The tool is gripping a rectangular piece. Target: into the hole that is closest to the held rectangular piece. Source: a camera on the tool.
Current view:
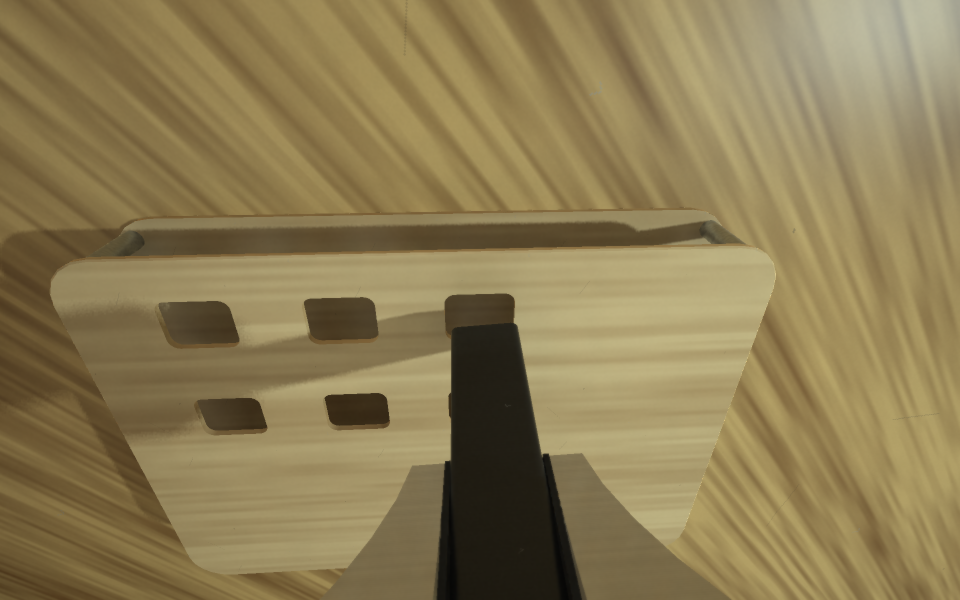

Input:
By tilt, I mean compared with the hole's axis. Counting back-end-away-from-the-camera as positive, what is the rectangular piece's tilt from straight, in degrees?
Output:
4.0 degrees
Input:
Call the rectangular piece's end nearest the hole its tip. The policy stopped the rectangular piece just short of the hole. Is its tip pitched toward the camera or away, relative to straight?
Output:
Its tip is pitched toward the camera.
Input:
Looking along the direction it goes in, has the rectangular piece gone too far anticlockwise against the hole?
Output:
Yes
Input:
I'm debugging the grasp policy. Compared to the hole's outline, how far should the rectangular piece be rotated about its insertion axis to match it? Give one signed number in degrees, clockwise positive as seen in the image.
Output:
4.2°
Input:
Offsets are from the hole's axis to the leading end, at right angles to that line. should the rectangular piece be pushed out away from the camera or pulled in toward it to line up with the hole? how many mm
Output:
pulled in toward the camera, 1.8 mm
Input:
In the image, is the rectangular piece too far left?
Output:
No
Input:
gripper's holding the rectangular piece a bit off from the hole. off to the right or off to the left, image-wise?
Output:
to the right
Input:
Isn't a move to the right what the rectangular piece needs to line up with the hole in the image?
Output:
No
